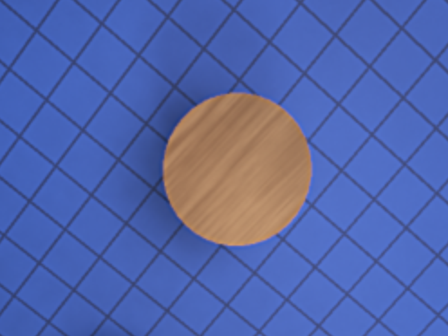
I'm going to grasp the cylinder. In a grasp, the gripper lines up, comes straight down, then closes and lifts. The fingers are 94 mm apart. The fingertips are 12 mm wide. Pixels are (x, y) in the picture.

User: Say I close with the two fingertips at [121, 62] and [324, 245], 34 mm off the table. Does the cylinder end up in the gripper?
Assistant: Yes.
